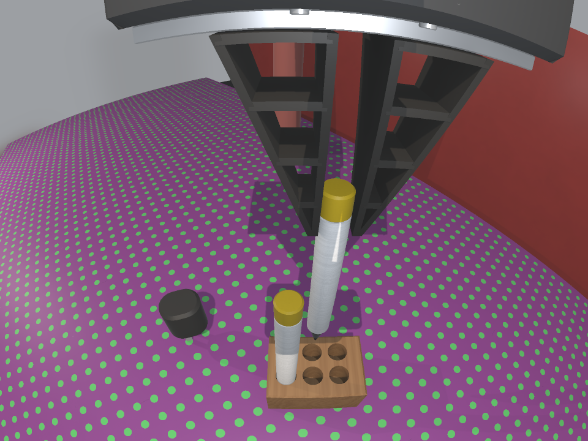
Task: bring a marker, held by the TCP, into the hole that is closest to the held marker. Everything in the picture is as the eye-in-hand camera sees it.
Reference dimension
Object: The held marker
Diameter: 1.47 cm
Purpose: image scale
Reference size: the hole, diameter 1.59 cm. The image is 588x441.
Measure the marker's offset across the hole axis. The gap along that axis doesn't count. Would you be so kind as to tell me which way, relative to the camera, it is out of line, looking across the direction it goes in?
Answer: Toward the camera

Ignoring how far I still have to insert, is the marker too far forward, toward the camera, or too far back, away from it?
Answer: It's too far forward.

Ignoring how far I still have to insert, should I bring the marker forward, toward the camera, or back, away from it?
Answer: I should bring it back.
